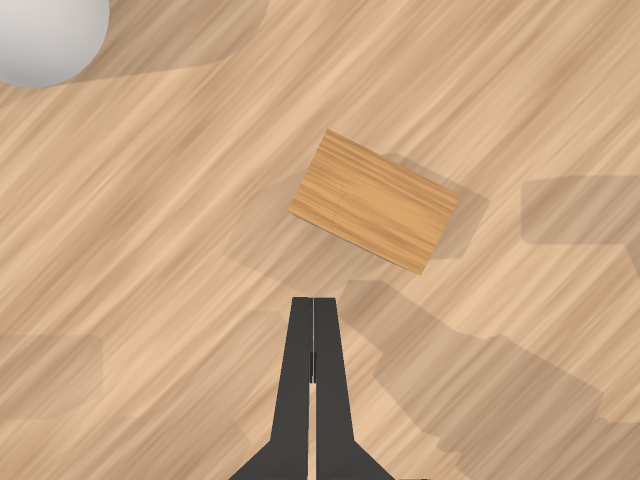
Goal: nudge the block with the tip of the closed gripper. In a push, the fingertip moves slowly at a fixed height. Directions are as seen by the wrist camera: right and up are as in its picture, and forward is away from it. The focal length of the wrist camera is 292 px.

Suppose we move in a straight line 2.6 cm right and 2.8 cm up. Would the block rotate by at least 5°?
Yes

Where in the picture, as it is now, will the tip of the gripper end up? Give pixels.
(383, 239)

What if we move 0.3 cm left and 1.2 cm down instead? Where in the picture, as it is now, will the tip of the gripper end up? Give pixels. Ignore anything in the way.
(306, 346)
